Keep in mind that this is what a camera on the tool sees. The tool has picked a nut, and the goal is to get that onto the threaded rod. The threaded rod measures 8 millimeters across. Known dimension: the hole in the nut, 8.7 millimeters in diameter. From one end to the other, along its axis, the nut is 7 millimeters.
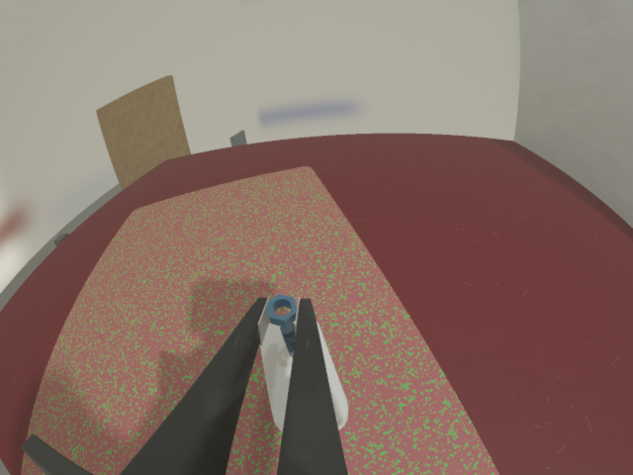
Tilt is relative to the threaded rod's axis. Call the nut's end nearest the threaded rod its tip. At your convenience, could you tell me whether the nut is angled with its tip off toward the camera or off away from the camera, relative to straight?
Away
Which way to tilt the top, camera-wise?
Away from the camera.
